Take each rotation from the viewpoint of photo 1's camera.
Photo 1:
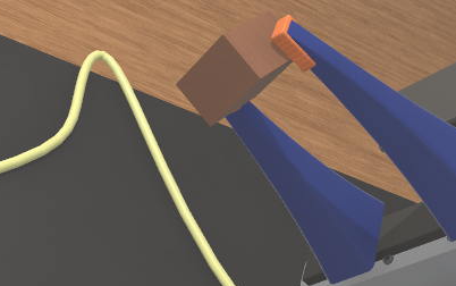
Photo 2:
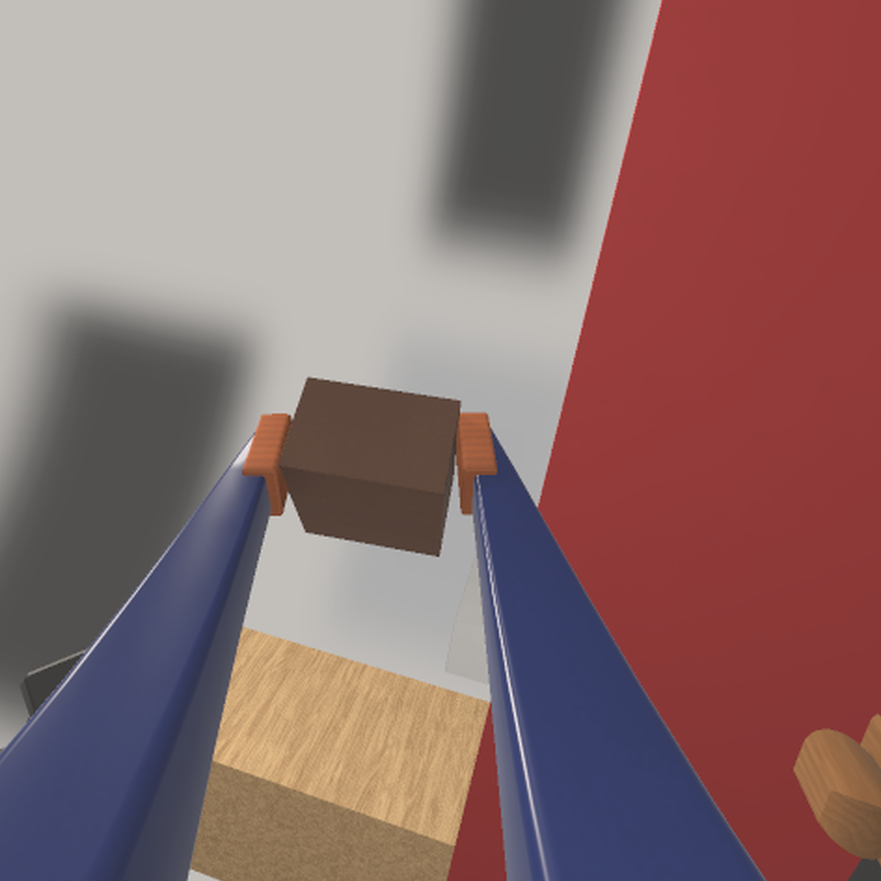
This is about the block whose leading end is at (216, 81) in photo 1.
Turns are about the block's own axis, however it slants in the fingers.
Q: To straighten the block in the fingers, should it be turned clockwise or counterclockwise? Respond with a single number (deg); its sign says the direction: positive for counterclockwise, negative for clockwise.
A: -11
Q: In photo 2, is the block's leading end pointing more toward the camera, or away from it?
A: Away
